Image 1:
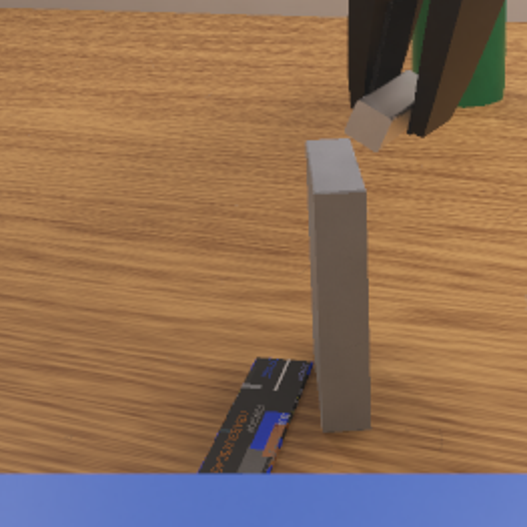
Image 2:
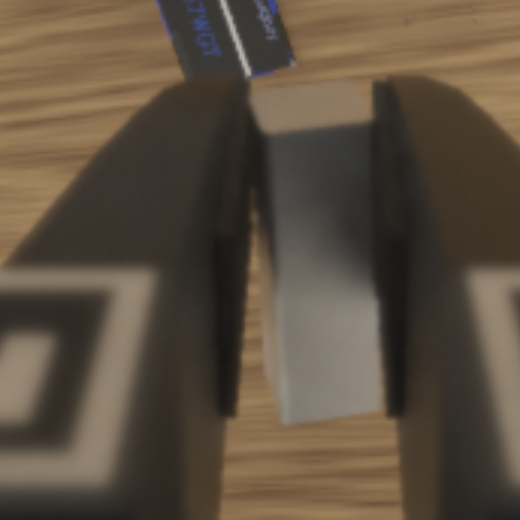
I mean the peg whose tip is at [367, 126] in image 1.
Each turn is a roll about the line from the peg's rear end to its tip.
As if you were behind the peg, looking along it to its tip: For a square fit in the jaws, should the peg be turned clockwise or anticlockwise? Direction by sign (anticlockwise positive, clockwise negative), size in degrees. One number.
-12
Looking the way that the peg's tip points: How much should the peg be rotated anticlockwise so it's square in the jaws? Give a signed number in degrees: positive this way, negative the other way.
-12
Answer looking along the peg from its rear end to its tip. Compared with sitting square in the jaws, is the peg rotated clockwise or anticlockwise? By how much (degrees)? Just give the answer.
anticlockwise, 12°
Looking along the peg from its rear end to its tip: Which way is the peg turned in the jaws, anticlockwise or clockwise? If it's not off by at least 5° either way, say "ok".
anticlockwise
